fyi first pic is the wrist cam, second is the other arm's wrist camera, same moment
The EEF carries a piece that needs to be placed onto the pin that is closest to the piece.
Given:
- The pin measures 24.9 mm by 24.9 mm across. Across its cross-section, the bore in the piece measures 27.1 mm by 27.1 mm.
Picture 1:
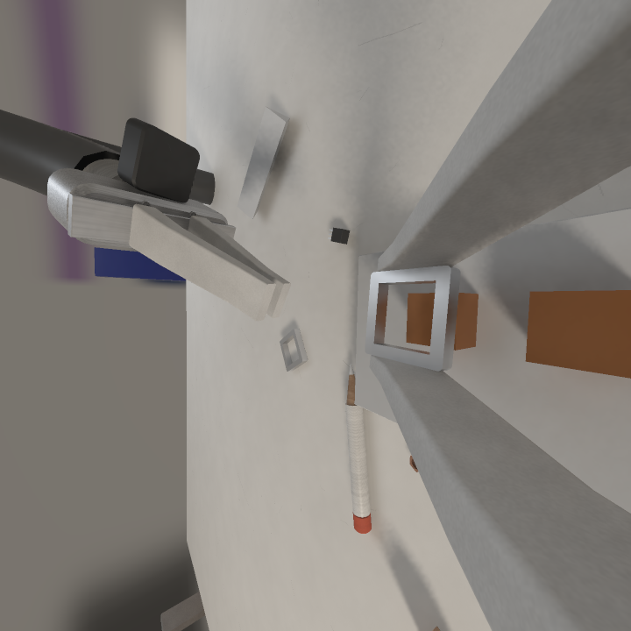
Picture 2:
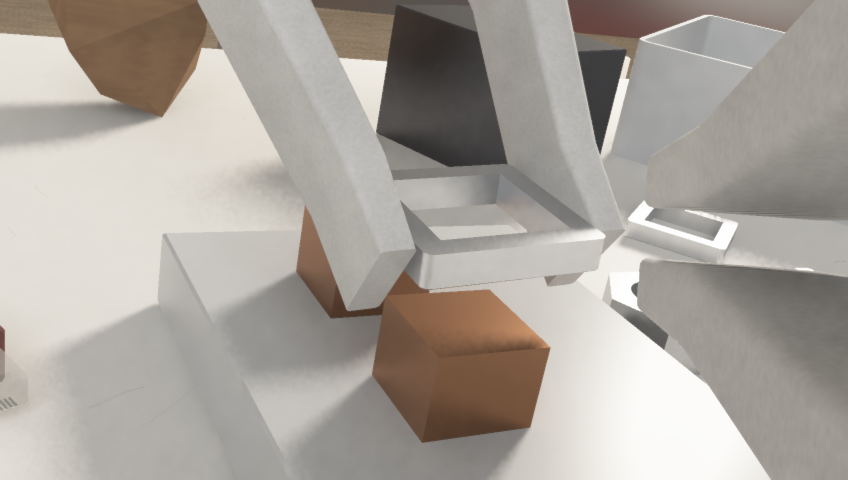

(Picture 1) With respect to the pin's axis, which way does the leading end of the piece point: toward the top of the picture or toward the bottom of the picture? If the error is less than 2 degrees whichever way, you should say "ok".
down
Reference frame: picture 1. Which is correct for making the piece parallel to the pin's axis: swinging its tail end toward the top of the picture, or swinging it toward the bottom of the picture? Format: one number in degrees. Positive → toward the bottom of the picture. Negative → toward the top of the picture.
+3.7
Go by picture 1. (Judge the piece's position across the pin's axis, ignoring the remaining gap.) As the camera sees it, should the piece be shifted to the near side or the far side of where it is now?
the far side
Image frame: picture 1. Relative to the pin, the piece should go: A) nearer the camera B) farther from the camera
B
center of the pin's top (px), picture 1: (429, 319)
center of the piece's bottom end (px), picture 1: (411, 316)
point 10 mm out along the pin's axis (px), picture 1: (417, 320)
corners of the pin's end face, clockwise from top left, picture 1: (407, 293), (458, 292), (455, 350), (406, 342)
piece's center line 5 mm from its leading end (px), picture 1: (404, 315)
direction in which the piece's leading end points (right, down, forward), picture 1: [0.82, 0.05, 0.58]
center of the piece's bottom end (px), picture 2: (468, 236)
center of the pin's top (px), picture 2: (466, 320)
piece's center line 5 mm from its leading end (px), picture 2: (472, 212)
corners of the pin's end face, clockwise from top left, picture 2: (385, 295), (489, 289), (550, 347), (439, 357)
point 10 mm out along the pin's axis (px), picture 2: (475, 276)
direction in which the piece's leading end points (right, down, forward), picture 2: [-0.12, 0.90, 0.42]
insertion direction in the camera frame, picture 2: [-0.17, 0.91, 0.38]
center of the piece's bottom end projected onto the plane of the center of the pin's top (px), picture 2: (452, 315)
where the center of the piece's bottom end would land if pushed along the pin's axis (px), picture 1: (434, 315)
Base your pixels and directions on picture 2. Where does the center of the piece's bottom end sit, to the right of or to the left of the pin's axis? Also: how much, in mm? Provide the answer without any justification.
3.0 mm left
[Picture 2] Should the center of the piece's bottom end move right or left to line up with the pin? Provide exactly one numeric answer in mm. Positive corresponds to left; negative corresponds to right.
-3.0
